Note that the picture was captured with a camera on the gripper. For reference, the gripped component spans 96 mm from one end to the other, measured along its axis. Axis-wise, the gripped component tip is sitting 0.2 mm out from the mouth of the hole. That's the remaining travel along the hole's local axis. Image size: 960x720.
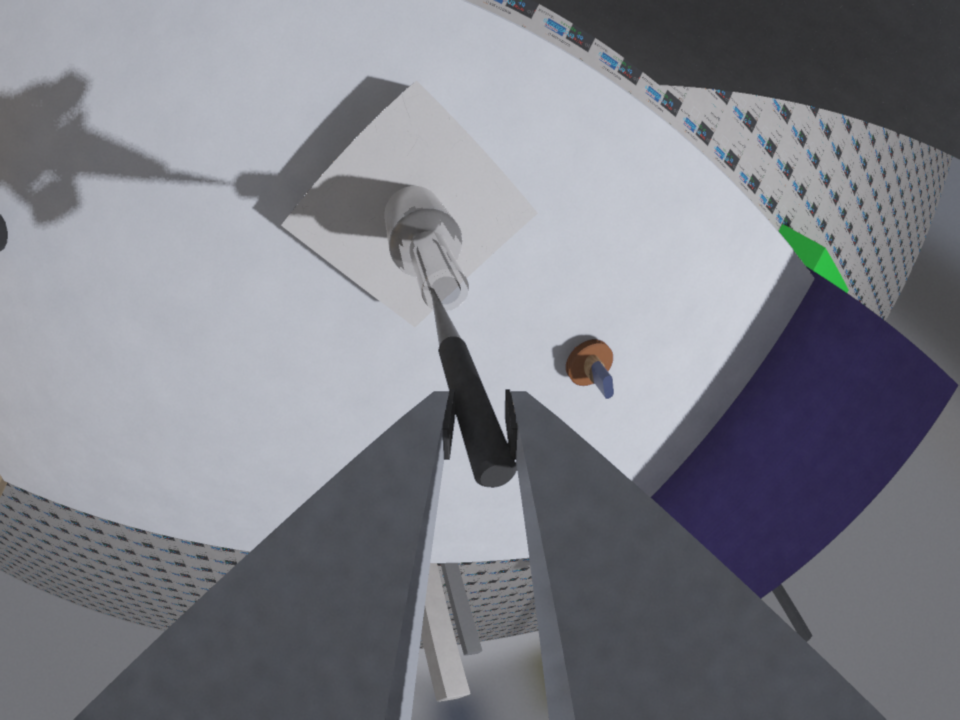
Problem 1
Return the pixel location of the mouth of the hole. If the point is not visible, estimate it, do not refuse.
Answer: (445, 290)
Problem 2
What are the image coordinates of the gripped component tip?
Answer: (432, 289)
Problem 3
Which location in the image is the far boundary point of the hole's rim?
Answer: (450, 303)
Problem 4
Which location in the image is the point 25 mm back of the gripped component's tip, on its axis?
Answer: (440, 315)
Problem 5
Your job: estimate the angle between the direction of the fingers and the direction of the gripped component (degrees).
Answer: 18°
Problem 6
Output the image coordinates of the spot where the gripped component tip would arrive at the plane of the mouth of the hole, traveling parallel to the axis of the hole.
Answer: (432, 289)
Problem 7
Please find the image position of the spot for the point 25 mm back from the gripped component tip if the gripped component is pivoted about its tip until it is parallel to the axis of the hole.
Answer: (443, 321)
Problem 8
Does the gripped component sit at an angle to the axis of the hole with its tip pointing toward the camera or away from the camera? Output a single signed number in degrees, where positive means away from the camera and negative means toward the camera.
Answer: +6
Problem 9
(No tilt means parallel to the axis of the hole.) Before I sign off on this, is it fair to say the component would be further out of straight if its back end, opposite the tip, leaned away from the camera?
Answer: No
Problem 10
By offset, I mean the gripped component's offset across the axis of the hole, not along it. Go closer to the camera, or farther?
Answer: Farther.
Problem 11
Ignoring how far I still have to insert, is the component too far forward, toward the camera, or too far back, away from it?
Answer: It's too far forward.
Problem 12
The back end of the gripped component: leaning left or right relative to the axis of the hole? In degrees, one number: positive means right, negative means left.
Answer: 0
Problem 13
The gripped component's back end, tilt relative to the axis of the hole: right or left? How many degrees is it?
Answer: 0°
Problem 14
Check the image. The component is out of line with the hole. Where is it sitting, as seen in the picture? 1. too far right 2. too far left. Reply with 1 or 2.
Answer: 2
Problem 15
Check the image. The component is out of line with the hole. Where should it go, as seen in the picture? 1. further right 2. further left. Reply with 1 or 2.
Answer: 1
